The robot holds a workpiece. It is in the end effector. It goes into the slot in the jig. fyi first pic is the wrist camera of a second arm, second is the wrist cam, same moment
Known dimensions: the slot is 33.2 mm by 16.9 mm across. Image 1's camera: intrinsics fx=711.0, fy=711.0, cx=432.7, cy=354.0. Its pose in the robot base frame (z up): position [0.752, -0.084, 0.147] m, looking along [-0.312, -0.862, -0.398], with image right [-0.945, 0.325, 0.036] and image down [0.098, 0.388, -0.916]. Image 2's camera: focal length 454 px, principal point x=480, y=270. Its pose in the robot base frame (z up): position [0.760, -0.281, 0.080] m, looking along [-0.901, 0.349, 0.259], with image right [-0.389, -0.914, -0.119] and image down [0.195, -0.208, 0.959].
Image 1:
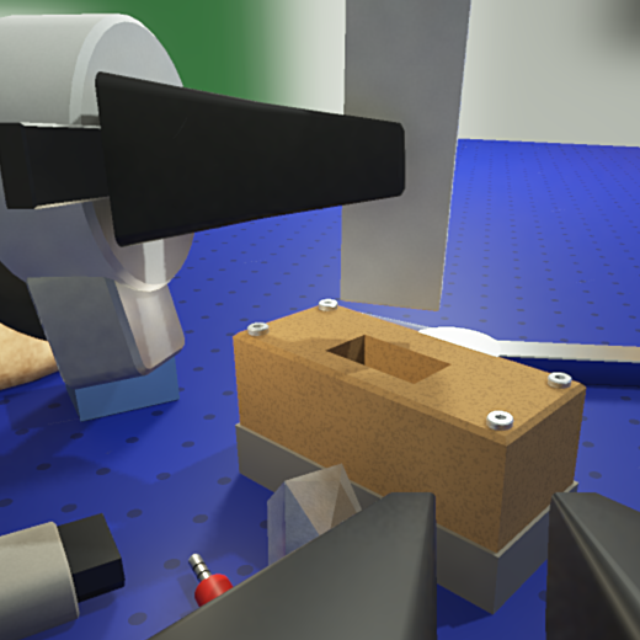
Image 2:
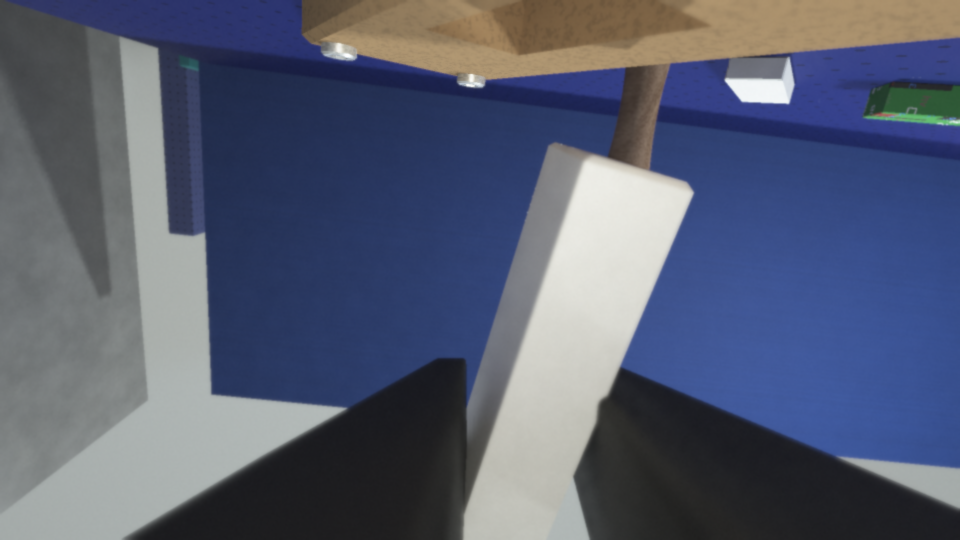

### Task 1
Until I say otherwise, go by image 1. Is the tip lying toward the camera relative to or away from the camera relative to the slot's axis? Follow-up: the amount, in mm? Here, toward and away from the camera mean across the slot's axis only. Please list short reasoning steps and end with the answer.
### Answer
Image 1: tip at x=392, y=297, slot at x=387, y=357
Image 2: tip at x=607, y=158, slot at x=547, y=28
Let g be the gap along the axis, d the offset away from image 1's camera, and s the offset to the right in image 1
s ≈ 1.1 mm
In image 1 it looks 17.3 mm out along the axis: 0.91 g + 0.4 d = 17.3
In image 2 it looks 10.2 mm across the axis (right is positive): 1.0 d + 0.02 s = 10.2
Solving: g = 14.5 mm, d = 10.2 mm
Answer: 10.2 mm away
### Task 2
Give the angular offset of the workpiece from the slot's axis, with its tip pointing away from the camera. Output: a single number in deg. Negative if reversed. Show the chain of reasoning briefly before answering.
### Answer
If it were straight, the workpiece would be seen about 71° from end-on
It's seen about 62° from end-on
Its tail end leans 71 - 62 = 9° toward the camera, so its tip points away from the camera
Answer: 9
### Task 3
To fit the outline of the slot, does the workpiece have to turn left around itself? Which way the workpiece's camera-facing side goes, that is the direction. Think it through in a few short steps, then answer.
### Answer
Across its tip, its midline runs from x=346, y=292 to x=437, y=302
Matched to the slot, that would run from x=358, y=282 to x=428, y=314
So it's rolled about 34° right
Answer: yes
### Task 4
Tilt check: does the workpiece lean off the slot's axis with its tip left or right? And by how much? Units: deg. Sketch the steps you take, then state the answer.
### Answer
Tip at x=392, y=297
50 mm back along its center line: x=402, y=122
If it were straight, that would be at x=394, y=116
The difference has a component of 8.1 px right
At about 3.89 px/mm, that's 8.1 / 3.89 = 2.1 mm
Its tail end leans asin(2.1 / 50) = 2° that way, so its tip points left
Answer: 2° left
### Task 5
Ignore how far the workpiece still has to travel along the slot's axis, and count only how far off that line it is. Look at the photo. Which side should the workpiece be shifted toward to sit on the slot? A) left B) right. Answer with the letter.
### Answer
A
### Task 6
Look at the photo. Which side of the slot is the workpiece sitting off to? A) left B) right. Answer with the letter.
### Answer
B
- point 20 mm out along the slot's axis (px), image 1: x=388, y=290
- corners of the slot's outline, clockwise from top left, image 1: x=324, y=350, x=364, y=334, x=452, y=364, x=414, y=384
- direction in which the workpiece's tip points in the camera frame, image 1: [-0.09, 0.84, 0.53]
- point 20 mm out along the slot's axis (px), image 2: x=524, y=191
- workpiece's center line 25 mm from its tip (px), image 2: x=548, y=324
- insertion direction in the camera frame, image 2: [0.12, -0.96, -0.26]
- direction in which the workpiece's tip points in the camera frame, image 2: [0.27, -0.91, -0.31]
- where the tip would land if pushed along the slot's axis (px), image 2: x=629, y=38
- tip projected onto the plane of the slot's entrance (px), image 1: x=391, y=343
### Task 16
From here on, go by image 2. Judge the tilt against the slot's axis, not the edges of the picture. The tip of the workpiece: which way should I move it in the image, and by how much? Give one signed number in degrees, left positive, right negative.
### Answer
9°
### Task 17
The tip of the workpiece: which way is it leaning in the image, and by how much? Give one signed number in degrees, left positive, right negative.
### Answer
-9°
